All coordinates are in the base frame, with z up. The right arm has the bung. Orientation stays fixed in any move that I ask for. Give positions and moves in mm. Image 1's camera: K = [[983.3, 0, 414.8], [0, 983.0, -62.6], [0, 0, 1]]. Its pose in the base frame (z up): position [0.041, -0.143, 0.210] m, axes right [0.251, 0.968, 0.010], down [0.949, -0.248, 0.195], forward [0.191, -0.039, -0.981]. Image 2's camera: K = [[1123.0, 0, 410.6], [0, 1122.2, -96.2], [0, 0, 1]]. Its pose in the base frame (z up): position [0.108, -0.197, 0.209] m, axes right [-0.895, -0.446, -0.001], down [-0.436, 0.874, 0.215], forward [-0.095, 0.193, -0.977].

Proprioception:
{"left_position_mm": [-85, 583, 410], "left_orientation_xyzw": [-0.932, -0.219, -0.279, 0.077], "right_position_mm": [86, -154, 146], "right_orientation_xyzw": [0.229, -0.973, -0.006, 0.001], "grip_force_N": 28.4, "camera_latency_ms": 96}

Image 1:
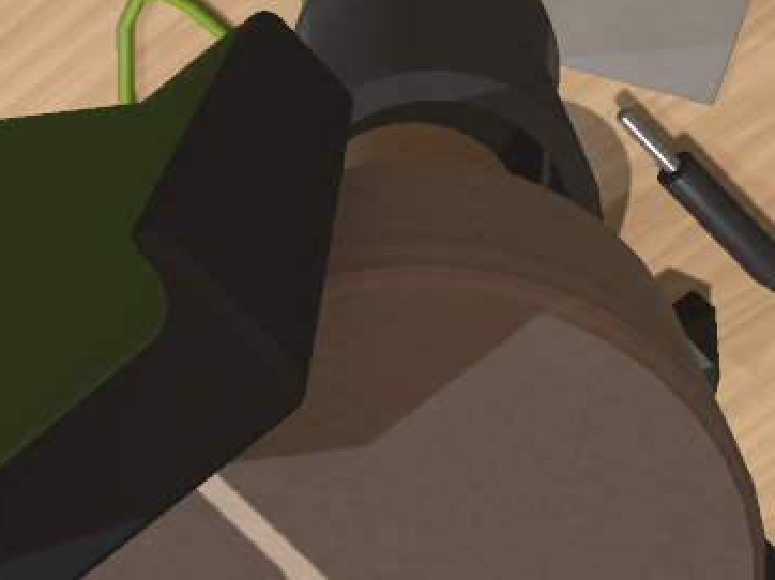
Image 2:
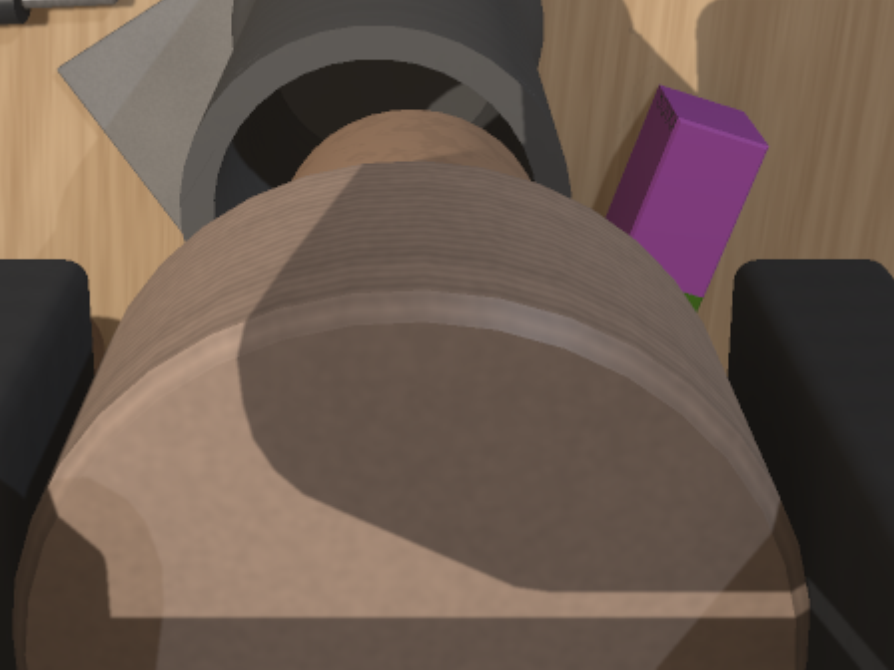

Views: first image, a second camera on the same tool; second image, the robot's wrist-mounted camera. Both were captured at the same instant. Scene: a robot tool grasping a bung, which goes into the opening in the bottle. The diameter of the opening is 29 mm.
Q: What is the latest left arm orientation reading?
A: [-0.932, -0.219, -0.279, 0.077]

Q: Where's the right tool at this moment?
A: [86, -154, 146]
